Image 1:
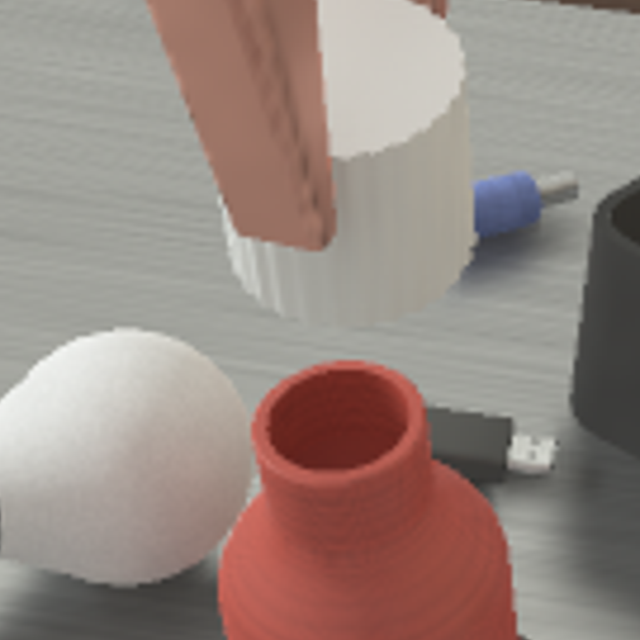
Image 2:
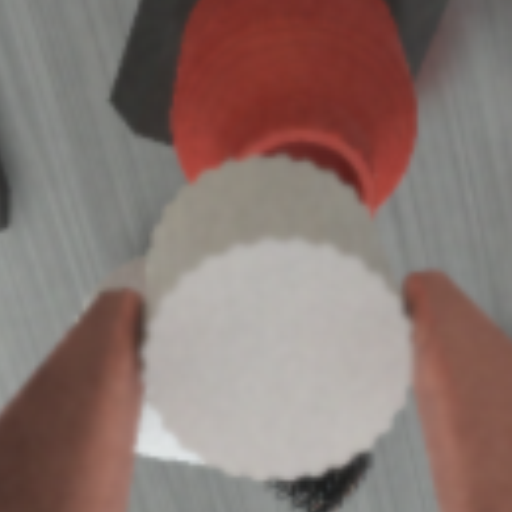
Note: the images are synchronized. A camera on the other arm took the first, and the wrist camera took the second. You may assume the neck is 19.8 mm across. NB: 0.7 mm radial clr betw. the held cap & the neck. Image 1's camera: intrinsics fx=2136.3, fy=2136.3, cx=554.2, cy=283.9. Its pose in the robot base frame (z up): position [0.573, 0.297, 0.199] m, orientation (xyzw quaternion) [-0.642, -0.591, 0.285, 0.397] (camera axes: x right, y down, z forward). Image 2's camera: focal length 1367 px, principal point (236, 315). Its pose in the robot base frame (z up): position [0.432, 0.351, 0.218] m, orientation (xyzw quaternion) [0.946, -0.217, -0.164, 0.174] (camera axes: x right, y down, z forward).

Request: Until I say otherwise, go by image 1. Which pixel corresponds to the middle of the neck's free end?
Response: (338, 419)

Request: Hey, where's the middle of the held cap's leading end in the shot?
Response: (353, 238)

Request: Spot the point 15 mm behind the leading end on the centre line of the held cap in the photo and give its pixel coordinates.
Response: (340, 133)

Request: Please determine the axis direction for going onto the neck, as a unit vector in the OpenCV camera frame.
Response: [0.05, 0.74, 0.67]

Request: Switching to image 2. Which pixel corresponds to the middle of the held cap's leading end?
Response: (265, 266)

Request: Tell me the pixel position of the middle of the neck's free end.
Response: (300, 200)

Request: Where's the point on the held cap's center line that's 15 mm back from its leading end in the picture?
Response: (273, 326)

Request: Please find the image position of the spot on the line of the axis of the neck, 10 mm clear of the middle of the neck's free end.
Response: (302, 234)

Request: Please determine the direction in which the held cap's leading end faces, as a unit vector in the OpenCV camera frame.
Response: [-0.04, -0.43, 0.90]

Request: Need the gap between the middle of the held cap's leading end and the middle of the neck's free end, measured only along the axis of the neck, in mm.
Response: 23.7

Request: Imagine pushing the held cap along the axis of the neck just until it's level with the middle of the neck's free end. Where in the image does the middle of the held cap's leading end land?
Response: (263, 181)

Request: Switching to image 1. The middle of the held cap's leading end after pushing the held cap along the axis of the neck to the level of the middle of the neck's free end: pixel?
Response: (377, 396)

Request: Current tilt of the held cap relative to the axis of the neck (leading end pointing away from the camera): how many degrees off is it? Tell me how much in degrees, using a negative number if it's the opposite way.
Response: 4

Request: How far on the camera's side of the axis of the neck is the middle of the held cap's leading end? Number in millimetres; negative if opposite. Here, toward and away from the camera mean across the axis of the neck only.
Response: -2.5

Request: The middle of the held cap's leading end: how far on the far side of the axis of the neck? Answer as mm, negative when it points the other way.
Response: 2.5

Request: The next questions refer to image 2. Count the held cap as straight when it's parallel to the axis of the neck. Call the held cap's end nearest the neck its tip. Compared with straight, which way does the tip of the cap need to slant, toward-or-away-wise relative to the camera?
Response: Toward the camera

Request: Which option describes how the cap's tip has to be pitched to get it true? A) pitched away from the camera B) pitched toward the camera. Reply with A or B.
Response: B

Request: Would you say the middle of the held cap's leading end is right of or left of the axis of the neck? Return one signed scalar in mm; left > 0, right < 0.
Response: 4.5
